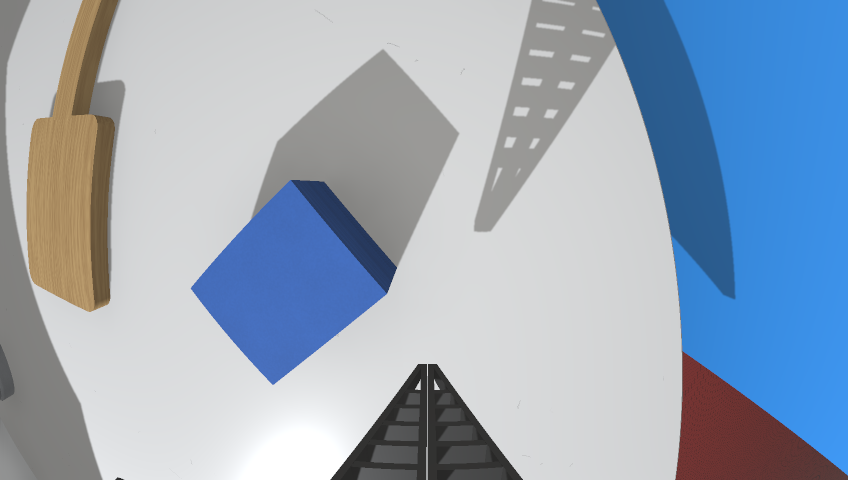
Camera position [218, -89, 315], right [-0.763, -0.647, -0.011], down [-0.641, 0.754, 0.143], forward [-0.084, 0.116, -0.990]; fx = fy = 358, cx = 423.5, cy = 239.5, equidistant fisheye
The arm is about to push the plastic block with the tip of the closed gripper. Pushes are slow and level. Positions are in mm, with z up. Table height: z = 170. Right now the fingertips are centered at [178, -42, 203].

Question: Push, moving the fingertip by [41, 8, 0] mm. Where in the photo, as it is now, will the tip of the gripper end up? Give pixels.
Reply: [321, 313]

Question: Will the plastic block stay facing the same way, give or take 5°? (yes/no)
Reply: yes

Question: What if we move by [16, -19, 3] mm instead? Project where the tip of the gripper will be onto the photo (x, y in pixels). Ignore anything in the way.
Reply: [428, 304]
